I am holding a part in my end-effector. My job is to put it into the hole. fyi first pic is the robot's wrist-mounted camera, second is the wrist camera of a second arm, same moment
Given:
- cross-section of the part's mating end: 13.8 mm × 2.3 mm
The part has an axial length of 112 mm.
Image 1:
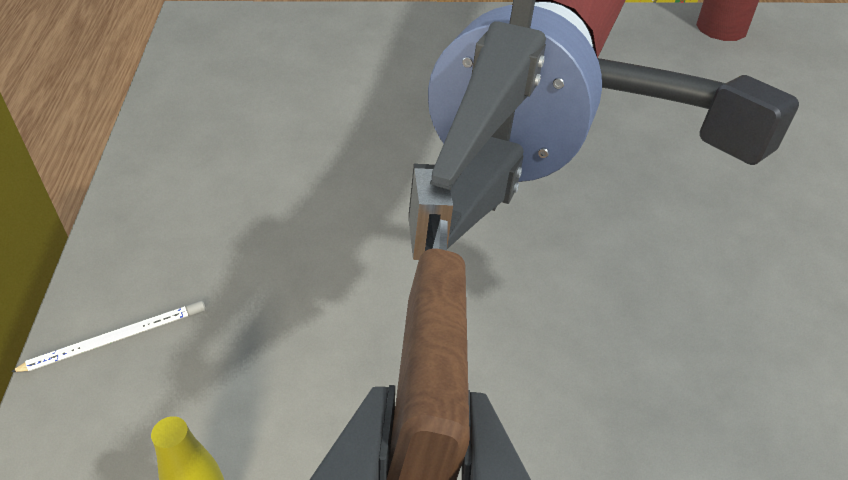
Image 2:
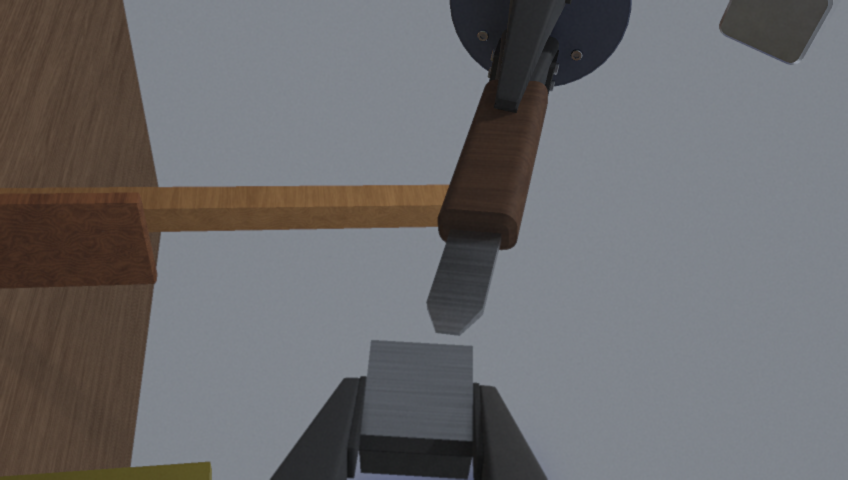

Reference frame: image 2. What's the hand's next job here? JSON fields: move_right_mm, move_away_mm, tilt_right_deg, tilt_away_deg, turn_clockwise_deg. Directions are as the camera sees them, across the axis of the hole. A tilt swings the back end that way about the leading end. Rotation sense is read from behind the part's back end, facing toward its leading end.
{"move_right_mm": -5.8, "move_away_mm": 0.9, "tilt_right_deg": -11, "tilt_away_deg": -8, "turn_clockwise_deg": -8}

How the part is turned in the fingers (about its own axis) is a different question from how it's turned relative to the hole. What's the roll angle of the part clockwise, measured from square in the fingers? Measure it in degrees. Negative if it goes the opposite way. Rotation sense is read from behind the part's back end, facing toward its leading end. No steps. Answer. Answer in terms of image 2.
11

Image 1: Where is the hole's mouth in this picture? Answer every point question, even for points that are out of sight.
x=432, y=233

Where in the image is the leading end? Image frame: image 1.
x=439, y=229

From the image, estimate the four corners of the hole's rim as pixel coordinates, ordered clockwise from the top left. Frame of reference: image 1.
x=429, y=213, x=440, y=214, x=435, y=251, x=424, y=251

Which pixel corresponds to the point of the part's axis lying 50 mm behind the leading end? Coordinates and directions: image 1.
x=435, y=305

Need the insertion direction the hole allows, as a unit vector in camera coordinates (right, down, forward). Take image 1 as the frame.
[-0.08, -0.59, 0.80]

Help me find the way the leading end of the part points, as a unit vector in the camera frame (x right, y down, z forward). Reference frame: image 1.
[0.04, -0.41, 0.91]

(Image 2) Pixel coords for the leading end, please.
x=447, y=332

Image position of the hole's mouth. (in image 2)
x=421, y=356

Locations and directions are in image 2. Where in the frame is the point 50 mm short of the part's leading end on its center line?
x=484, y=203

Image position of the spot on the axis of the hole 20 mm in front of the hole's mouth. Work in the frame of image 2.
x=425, y=286

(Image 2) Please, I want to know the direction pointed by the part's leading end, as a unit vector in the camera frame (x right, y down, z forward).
[-0.23, 0.64, -0.74]

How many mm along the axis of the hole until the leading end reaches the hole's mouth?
6.1 mm

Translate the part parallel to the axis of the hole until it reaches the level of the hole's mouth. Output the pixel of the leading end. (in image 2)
x=446, y=355

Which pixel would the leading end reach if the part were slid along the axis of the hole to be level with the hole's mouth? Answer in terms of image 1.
x=437, y=219

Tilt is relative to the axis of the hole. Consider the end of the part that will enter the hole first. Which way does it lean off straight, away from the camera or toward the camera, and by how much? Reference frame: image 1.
Away from the camera, 13°
